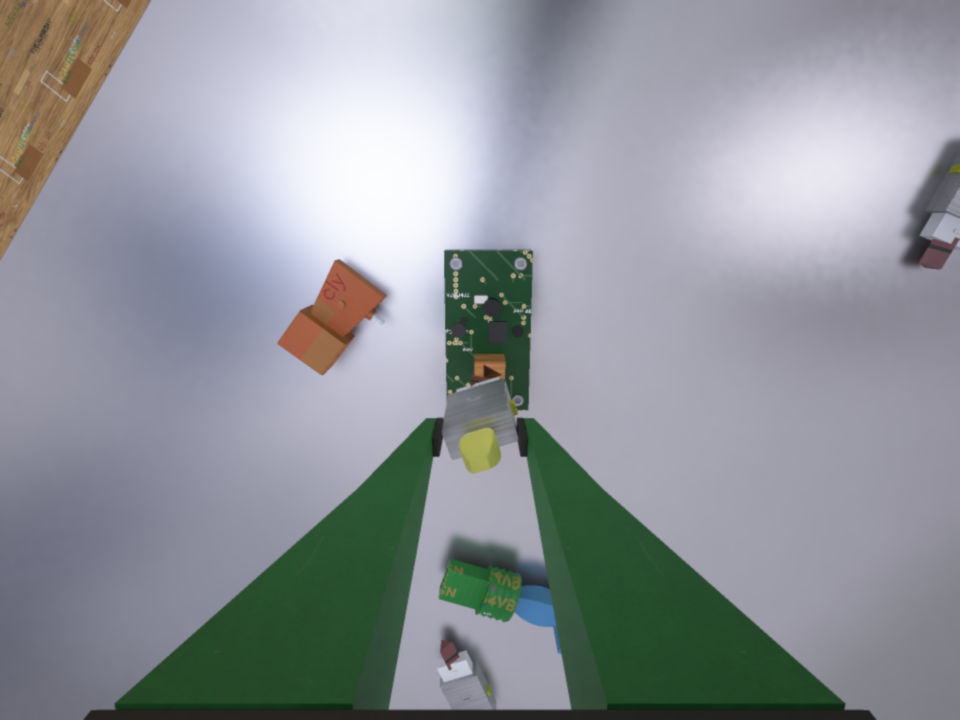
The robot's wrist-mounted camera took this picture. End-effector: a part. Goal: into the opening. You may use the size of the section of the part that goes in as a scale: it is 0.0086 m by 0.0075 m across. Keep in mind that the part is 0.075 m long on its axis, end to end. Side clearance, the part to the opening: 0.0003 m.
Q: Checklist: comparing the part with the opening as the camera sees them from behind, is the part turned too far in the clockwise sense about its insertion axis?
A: No
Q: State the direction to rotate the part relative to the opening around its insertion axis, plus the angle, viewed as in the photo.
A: clockwise, 18°
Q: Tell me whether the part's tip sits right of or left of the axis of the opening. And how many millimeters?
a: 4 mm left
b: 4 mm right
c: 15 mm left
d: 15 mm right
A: a
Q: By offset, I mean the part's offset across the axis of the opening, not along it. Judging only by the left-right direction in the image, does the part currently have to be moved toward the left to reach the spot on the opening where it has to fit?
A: No
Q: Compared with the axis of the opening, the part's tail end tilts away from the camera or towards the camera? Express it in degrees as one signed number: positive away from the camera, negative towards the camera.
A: 0
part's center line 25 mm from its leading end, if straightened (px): [480, 402]
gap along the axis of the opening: 9 mm
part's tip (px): [480, 381]
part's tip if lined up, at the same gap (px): [490, 381]
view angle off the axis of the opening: 17 deg
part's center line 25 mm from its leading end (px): [480, 402]
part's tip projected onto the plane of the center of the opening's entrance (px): [480, 375]
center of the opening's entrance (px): [489, 374]
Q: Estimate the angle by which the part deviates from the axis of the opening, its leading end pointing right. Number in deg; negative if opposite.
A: 0
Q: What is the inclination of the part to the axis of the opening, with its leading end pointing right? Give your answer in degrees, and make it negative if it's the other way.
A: 0
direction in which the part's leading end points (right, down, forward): [0.00, -0.27, 0.96]
